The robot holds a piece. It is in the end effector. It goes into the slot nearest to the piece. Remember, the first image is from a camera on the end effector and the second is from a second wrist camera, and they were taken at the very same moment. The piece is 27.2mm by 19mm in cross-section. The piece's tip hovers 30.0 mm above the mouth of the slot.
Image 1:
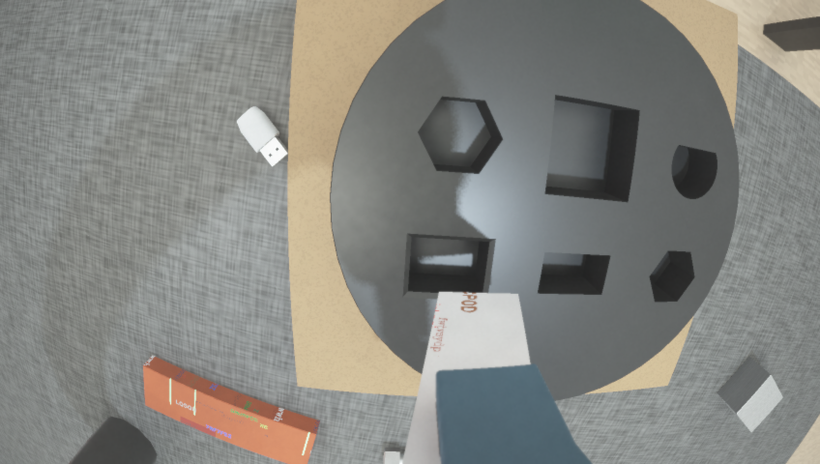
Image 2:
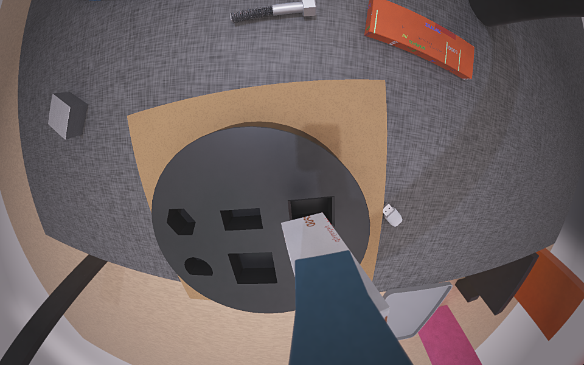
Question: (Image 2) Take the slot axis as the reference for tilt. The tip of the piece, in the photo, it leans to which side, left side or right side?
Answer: left

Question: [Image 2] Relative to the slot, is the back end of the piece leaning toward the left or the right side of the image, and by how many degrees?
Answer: Toward the right side, 9 degrees

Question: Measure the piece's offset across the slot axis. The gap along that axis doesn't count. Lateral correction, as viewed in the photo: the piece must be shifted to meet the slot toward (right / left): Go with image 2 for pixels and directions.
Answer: Right

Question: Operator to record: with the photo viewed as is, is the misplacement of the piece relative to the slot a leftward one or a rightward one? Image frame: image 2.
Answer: Leftward

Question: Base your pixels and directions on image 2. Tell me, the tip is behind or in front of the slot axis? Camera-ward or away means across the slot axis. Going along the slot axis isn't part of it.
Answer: In front

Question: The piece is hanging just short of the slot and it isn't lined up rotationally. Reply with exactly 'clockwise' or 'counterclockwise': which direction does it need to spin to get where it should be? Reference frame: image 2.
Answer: clockwise
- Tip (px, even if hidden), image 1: (477, 315)
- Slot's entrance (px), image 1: (448, 268)
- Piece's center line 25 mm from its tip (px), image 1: (476, 357)
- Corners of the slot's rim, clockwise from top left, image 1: (411, 238), (490, 243), (483, 297), (407, 293)
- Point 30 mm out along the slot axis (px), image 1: (456, 300)
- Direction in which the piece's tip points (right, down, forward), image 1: [0.16, -0.31, 0.94]
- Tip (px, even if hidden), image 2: (304, 229)
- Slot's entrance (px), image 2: (312, 214)
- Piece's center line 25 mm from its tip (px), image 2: (313, 251)
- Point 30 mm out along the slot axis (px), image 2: (316, 235)
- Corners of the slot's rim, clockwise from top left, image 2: (290, 202), (332, 198), (332, 225), (293, 229)
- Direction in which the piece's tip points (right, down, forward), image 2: [-0.15, -0.26, 0.95]
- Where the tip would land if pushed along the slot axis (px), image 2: (301, 208)
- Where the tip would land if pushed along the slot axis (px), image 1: (466, 282)
